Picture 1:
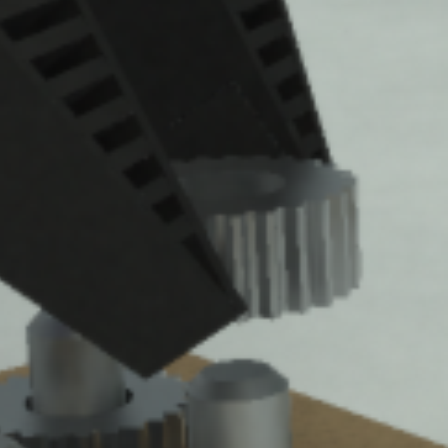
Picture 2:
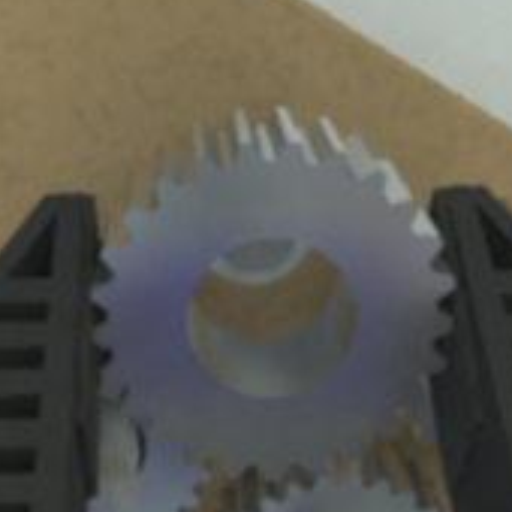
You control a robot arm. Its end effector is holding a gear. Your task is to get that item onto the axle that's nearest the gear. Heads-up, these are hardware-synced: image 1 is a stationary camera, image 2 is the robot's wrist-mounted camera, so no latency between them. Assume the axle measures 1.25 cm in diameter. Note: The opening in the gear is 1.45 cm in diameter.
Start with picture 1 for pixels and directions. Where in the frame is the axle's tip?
(236, 370)

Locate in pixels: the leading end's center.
(231, 286)

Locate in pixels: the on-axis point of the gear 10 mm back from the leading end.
(226, 205)

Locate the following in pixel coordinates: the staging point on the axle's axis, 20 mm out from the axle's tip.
(226, 209)

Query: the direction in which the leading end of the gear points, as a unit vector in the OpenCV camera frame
[0.04, 0.96, 0.28]

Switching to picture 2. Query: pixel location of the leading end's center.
(261, 269)

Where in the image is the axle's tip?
(255, 233)

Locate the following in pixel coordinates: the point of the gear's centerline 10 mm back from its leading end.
(269, 308)

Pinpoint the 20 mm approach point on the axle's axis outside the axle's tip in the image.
(270, 306)

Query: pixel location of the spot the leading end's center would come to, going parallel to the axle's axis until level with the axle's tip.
(254, 233)

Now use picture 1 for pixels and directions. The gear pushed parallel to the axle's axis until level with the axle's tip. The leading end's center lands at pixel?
(236, 370)

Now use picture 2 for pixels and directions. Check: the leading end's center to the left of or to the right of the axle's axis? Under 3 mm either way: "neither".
neither
